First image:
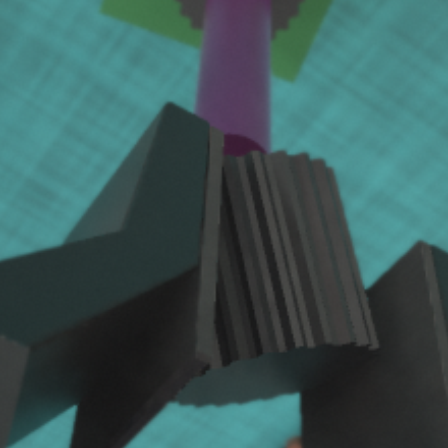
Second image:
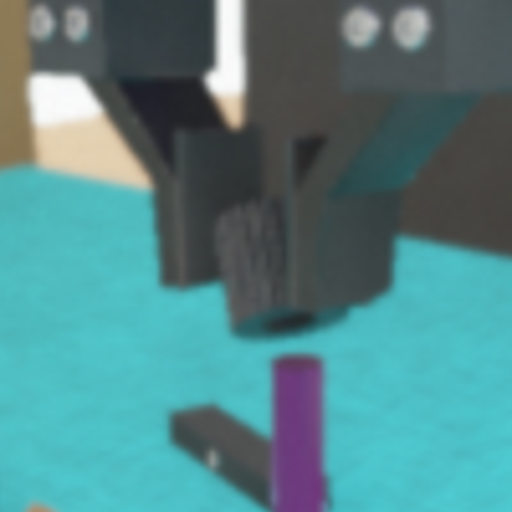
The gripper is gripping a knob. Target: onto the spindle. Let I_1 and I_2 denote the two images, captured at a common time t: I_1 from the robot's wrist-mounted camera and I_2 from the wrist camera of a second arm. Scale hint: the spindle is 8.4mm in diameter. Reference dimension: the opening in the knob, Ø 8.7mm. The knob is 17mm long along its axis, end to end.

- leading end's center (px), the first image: (236, 197)
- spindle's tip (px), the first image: (229, 171)
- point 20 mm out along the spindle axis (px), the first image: (222, 305)
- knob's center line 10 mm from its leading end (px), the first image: (258, 301)
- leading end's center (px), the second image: (290, 322)
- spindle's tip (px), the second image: (297, 361)
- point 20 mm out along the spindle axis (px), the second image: (295, 234)
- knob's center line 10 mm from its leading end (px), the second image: (279, 260)
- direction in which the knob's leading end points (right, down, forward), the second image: [0.17, 0.93, -0.31]
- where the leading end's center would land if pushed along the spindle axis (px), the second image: (290, 364)
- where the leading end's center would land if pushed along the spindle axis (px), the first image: (237, 159)
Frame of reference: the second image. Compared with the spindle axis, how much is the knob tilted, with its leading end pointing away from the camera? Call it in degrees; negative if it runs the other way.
-34
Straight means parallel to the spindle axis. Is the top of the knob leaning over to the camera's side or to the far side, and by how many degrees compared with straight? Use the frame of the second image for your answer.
To the far side, 34 degrees.
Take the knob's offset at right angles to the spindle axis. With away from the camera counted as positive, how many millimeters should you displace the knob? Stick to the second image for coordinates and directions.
1 mm
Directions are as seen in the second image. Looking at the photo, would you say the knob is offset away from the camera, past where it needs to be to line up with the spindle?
No
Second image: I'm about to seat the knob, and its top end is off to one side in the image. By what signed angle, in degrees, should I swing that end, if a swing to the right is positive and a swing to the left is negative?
8°
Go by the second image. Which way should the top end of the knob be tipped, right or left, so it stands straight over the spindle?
It should be tipped right.
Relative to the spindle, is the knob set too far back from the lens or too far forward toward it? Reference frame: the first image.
Too far forward toward the lens, 1 mm.
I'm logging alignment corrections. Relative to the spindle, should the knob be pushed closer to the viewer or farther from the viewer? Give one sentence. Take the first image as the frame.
It should be pushed farther from the viewer.
